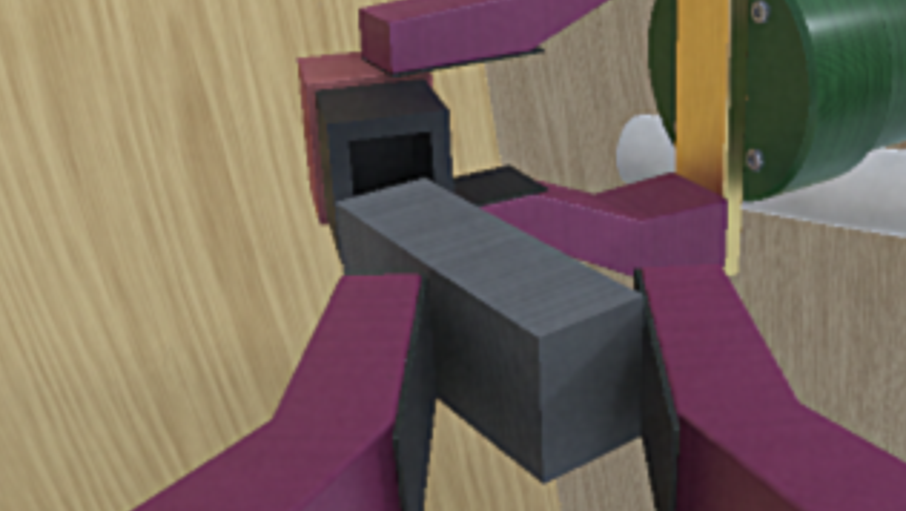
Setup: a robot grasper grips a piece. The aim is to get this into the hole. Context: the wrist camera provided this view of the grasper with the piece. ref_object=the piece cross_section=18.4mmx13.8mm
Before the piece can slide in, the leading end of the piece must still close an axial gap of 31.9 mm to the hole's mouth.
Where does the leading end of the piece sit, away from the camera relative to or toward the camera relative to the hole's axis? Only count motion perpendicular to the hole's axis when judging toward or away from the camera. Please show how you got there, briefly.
Tip at [386, 251], hole at [394, 188]
Gap along the axis ≈ 31.9 mm
Pushed straight in, it lands at [354, 174]
Its miss has a component of 29.1 px toward the camera
Scale that way ≈ 5.54 px/mm
Offset = 29.1 / 5.54 = 5.3 mm
Answer: Toward
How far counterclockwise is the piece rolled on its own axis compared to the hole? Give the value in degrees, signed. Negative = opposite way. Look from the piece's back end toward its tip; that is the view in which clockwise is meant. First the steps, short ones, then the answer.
Across its tip, its midline runs from [342, 265] to [429, 239]
Matched to the hole, that would run from [342, 265] to [429, 239]
So it's rolled about 0°
Answer: 0
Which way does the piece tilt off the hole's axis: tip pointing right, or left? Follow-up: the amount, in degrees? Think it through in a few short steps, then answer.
Tip at [386, 251]
30 mm back along its center line: [512, 338]
If it were straight, that would be at [431, 359]
The difference has a component of 82.6 px right
At about 8.76 px/mm, that's 82.6 / 8.76 = 9.4 mm
Its back end leans asin(9.4 / 30) = 18° that way, so its tip points left
Answer: 18 degrees left
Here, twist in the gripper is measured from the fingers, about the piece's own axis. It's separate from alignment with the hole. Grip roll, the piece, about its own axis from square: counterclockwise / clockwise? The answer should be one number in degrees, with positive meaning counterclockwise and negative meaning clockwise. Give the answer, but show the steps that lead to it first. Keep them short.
Across its tip, its midline runs from [342, 265] to [429, 239]
Square in the fingers, that would run from [342, 265] to [429, 239]
So it's rolled about 0°
Answer: 0
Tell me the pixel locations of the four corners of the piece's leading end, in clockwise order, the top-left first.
[335, 202], [424, 178], [433, 296], [349, 324]
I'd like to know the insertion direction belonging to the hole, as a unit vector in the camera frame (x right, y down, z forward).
[-0.30, -0.27, 0.91]
